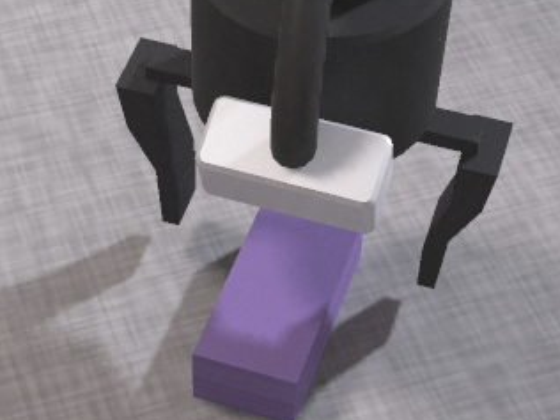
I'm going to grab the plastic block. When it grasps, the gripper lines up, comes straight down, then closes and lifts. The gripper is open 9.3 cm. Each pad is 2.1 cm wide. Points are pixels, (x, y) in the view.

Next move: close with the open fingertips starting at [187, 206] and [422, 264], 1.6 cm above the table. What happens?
It's held firmly, and lifts cleanly.
